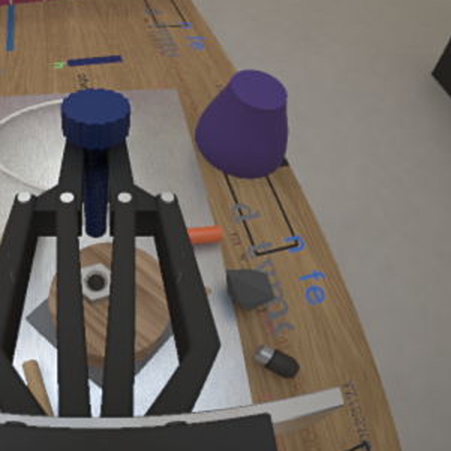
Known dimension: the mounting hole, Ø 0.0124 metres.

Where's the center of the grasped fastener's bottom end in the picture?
(95, 230)
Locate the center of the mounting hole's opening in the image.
(96, 281)
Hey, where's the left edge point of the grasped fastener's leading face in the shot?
(84, 230)
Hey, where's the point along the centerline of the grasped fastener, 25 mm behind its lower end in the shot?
(95, 196)
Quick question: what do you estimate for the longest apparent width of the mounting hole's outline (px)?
18
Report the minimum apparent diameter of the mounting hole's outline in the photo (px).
17
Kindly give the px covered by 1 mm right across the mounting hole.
1.5
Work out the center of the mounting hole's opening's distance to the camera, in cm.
28.1 cm
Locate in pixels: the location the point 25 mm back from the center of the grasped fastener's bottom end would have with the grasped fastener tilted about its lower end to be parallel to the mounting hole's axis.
(95, 204)
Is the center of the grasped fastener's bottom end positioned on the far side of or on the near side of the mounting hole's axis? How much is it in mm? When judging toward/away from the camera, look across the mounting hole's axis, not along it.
0 mm
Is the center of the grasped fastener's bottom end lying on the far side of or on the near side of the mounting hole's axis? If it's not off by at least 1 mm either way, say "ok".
ok
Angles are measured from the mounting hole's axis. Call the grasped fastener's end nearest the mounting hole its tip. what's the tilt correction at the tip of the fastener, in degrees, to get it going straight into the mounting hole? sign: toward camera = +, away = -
-12.1°
